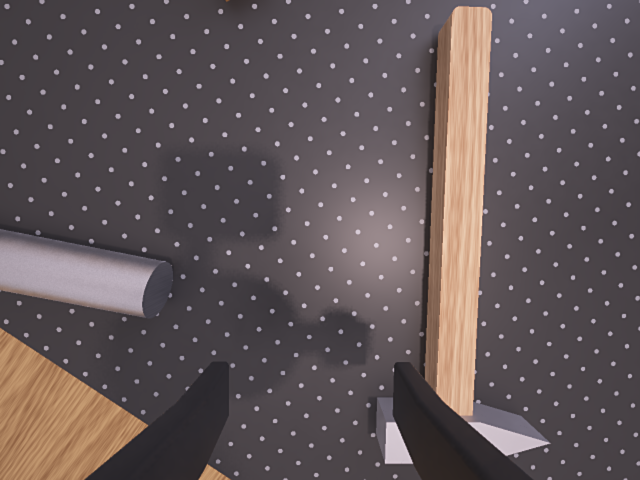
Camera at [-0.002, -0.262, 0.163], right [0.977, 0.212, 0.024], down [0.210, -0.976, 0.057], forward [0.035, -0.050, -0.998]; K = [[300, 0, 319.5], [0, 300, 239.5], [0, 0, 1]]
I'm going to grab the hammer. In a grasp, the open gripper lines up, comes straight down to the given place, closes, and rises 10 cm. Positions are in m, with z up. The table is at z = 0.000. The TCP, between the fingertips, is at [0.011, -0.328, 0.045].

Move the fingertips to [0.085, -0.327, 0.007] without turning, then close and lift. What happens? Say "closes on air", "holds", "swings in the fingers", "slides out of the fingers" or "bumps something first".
holds
